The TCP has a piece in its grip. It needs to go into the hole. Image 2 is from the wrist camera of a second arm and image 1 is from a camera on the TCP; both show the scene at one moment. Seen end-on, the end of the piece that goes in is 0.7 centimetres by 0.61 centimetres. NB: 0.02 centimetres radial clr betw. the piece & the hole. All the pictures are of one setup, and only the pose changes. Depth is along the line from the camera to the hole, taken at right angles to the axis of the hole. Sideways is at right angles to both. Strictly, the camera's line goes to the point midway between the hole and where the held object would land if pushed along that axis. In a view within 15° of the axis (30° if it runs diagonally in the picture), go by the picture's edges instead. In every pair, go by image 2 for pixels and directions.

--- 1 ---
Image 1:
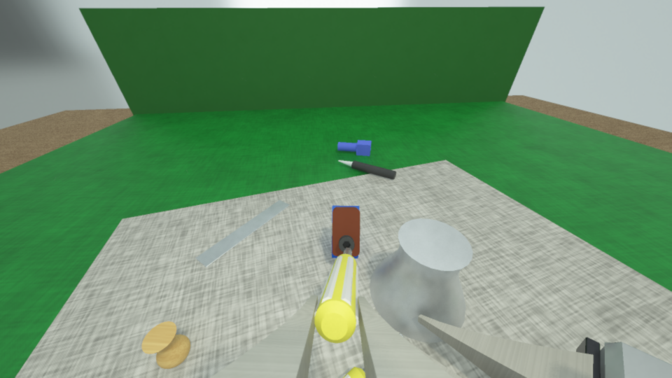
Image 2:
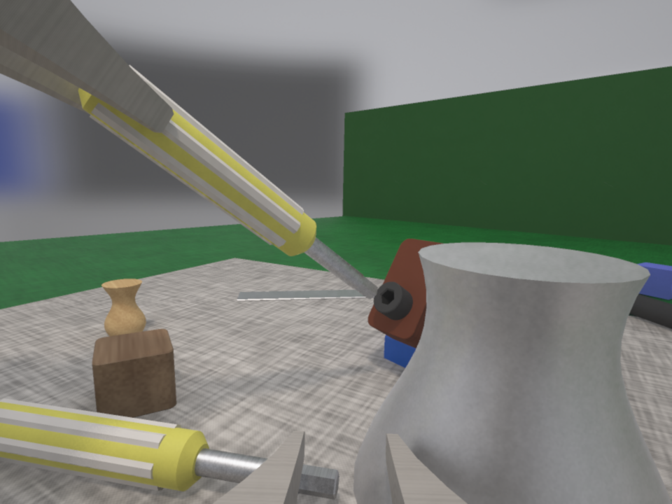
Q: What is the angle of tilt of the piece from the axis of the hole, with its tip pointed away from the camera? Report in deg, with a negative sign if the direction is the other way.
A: -5.5
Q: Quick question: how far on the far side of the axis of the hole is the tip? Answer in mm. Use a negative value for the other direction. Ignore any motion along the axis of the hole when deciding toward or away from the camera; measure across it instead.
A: -1.4
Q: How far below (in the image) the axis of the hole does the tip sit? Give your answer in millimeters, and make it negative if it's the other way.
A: 2.1
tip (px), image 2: (372, 292)

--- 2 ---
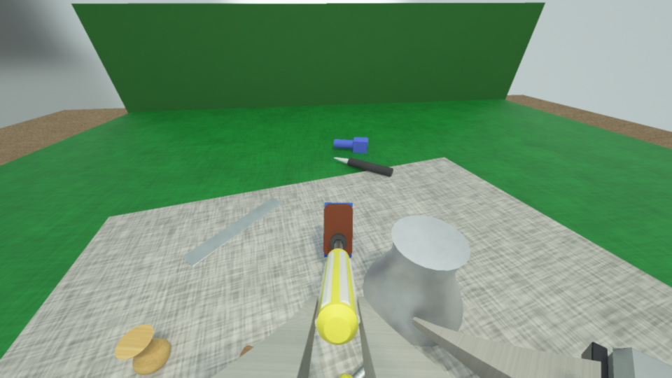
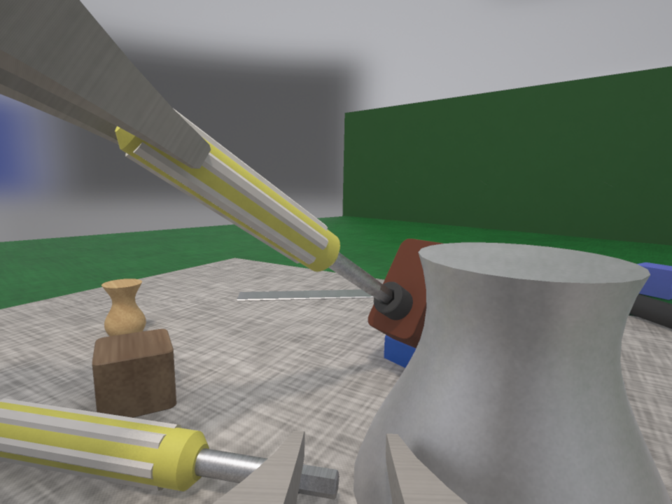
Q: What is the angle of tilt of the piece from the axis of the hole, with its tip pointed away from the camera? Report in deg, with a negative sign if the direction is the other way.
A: 0.0
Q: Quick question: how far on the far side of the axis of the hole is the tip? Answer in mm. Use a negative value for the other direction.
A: 0.0
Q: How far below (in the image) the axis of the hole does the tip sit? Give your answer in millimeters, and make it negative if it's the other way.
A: 0.0
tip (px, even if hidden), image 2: (386, 296)

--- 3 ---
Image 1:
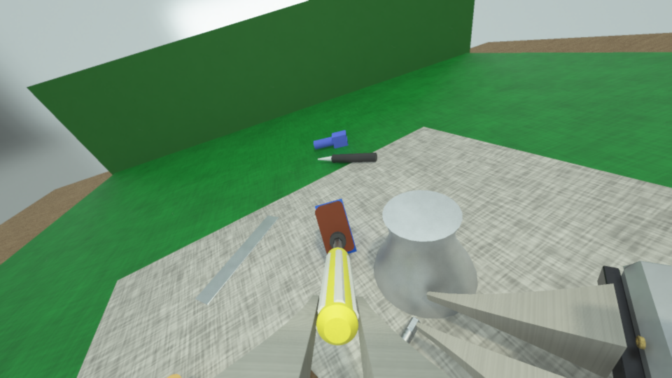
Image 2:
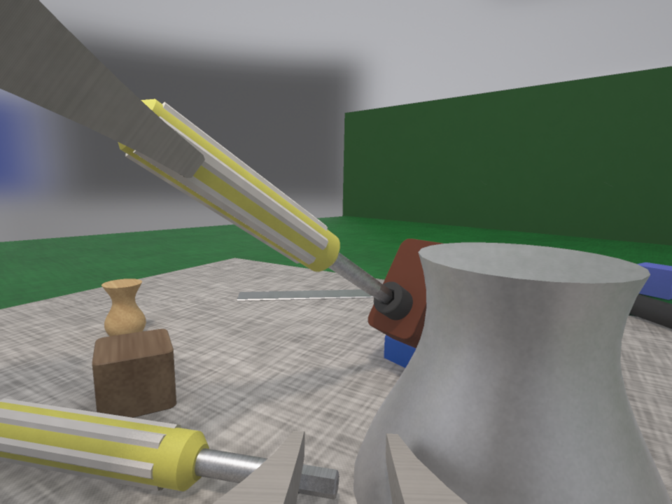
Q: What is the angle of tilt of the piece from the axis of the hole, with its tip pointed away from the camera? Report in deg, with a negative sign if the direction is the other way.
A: 0.0
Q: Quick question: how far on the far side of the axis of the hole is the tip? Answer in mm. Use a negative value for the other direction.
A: 0.0
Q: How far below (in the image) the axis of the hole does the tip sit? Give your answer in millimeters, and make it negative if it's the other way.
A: 0.0
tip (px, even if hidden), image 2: (386, 296)

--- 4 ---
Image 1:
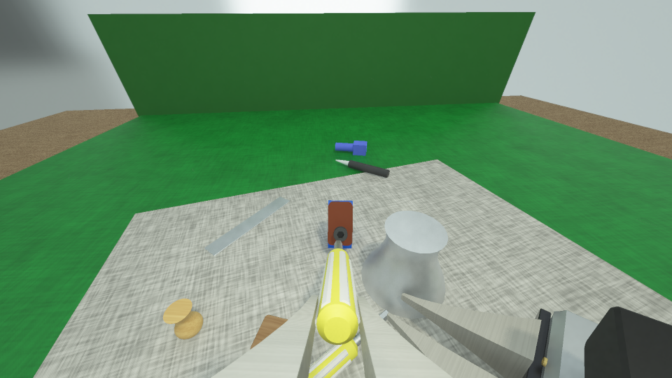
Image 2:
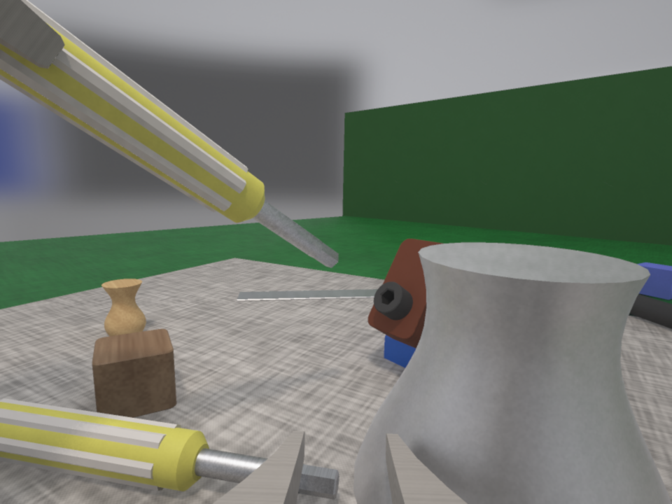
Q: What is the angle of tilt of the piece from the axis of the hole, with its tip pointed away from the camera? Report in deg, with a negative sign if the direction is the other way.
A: 0.0
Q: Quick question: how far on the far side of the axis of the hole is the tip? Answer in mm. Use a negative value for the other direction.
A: 2.2
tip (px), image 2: (332, 260)
